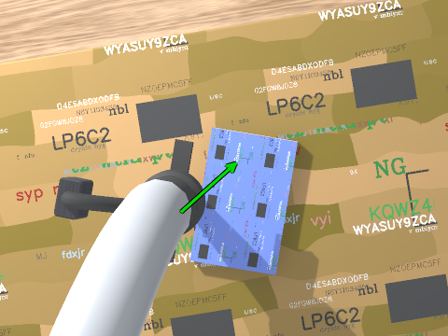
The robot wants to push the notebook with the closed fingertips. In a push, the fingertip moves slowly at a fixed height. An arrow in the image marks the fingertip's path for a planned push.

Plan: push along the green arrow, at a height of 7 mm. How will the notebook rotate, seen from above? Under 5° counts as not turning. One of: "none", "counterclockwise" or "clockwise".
clockwise
